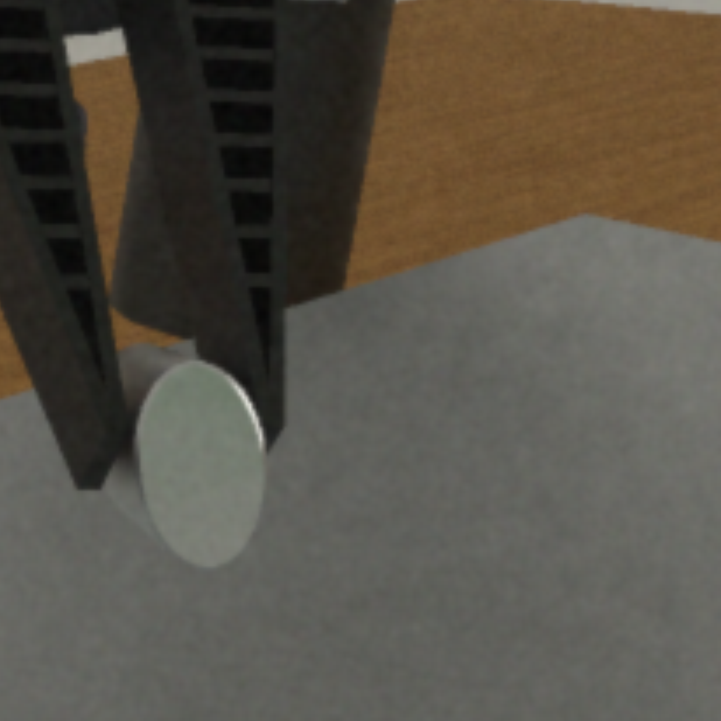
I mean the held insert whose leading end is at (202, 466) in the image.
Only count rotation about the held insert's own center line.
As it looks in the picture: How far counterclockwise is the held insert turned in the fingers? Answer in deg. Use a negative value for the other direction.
8
